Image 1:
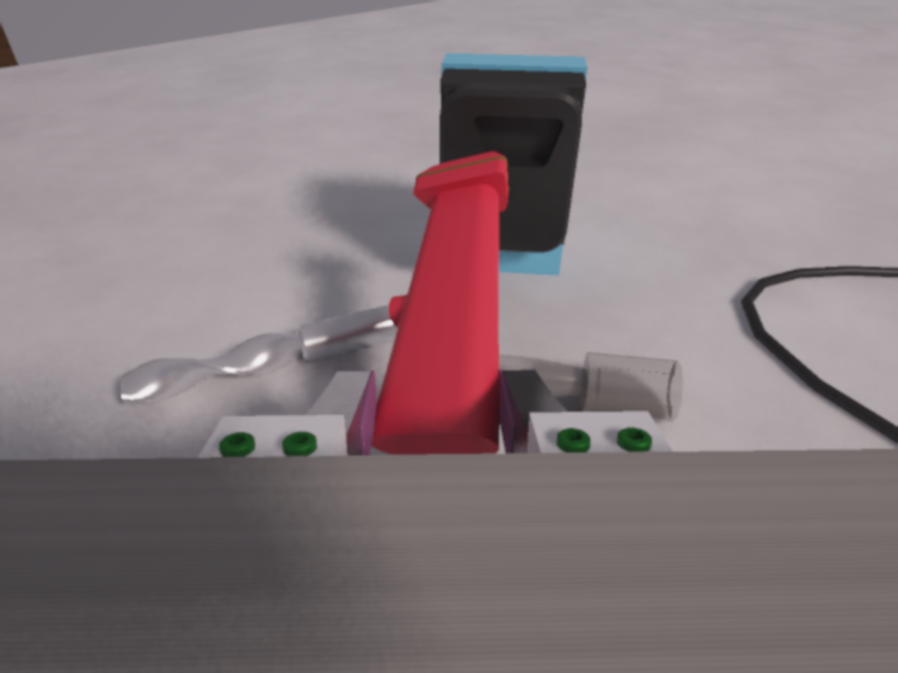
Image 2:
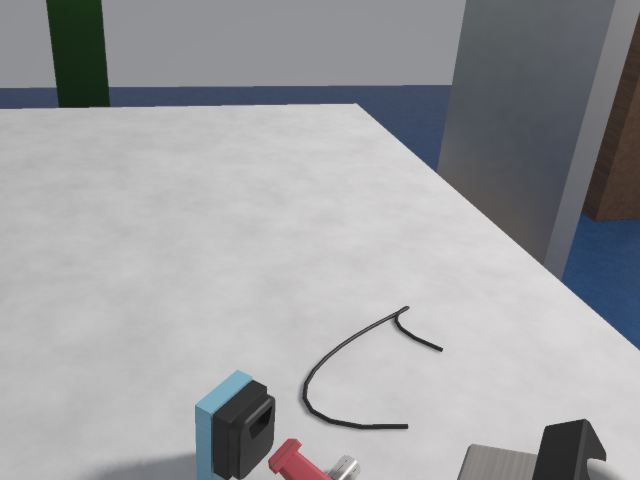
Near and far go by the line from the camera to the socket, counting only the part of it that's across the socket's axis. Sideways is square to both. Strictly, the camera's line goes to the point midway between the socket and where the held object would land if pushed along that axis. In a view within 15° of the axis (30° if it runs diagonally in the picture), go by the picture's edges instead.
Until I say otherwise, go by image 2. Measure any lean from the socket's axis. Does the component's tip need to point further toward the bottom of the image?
Yes
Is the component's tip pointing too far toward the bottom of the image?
No
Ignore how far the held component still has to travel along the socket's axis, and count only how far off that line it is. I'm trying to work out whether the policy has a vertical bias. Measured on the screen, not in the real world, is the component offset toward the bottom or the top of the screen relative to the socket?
Bottom
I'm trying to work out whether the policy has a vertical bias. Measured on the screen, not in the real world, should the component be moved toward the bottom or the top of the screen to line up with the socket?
Top
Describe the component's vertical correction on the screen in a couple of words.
Move it up
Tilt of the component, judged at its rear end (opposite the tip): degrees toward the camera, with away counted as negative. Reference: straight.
-18°
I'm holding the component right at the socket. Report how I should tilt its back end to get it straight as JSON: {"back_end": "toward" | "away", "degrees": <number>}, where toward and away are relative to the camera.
{"back_end": "toward", "degrees": 18}
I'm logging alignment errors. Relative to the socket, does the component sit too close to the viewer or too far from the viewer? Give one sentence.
It sits too close to the viewer.
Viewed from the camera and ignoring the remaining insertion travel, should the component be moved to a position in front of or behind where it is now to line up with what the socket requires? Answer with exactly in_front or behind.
behind
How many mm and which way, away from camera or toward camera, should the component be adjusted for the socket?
7.1 mm away from the camera.
